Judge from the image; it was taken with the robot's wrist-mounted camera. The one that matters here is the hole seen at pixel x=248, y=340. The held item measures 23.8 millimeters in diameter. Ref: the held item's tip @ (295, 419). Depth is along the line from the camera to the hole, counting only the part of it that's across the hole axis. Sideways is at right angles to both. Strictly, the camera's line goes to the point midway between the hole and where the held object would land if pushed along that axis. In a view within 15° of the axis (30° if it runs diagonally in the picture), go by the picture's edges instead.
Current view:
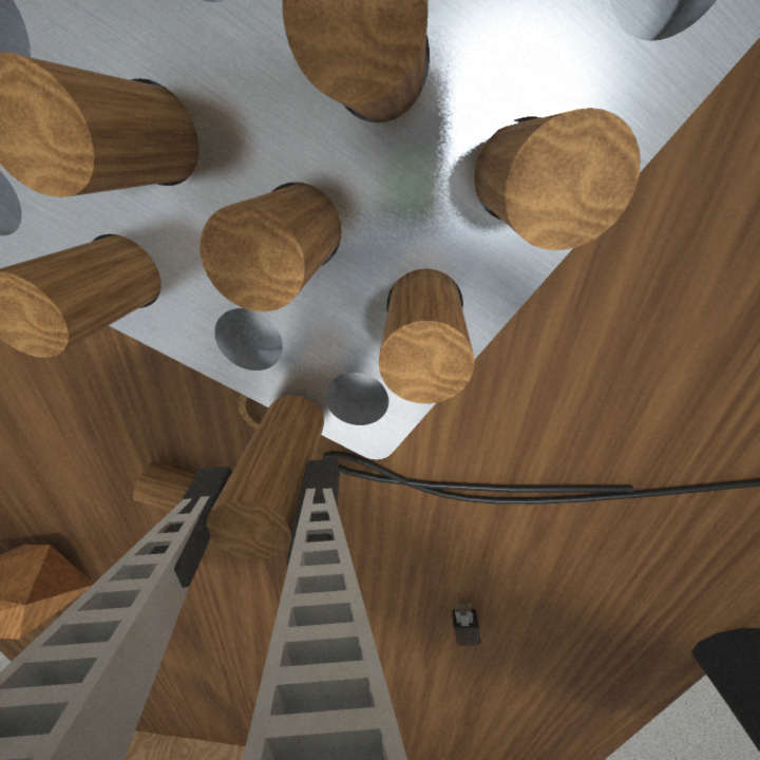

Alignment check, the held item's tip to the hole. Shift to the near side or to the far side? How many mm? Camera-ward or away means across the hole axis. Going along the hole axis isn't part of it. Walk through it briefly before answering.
Tip at (295, 419), hole at (248, 340)
Gap along the axis ≈ 2.6 mm
Pushed straight in, it lands at (297, 416)
Its miss has a component of 40.5 px to the far side
Scale that way ≈ 2.0 px/mm
Offset = 40.5 / 2.0 = 20.2 mm
So: Near side, 20.2 mm
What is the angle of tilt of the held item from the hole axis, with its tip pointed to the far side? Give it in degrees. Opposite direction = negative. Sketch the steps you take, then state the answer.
If it were straight, the held item would be seen about 42° from end-on
It's seen about 36° from end-on
Its rear end leans 42 - 36 = 6° to the near side, so its tip points to the far side
So: 6
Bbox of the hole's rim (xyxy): [214, 308, 282, 370]
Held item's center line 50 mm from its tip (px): (256, 513)
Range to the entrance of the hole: 15.0 cm
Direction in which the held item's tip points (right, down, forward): [0.03, -0.46, 0.89]
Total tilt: 6°
